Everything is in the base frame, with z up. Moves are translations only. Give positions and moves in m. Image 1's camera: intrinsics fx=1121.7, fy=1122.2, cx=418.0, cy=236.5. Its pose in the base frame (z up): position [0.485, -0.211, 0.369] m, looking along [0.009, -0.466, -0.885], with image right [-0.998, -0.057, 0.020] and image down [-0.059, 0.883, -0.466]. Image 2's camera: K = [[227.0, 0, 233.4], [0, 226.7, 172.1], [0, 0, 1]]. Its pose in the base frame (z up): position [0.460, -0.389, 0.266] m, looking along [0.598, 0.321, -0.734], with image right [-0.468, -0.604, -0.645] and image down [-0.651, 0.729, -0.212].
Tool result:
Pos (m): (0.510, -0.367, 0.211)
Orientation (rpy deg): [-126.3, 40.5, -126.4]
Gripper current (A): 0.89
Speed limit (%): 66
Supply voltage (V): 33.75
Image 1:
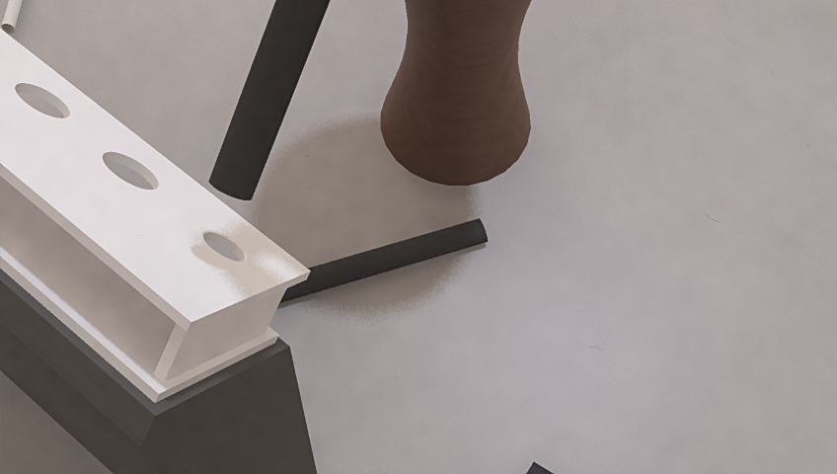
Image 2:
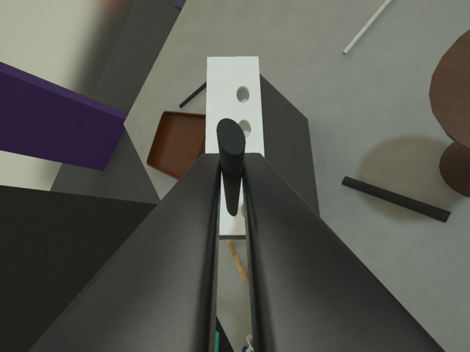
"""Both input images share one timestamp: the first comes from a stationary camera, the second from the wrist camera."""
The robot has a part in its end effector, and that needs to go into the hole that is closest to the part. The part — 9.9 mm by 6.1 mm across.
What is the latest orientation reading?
[-126.3, 40.5, -126.4]
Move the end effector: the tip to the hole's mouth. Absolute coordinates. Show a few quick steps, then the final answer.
Now at (0.510, -0.367, 0.211)
Move by (0.004, 0.003, -0.021)
x: 0.510 + 0.004 = 0.514
y: -0.367 + 0.003 = -0.364
z: 0.211 - 0.021 = 0.190
So: (0.514, -0.364, 0.190)
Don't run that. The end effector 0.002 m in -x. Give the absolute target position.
(0.508, -0.367, 0.211)
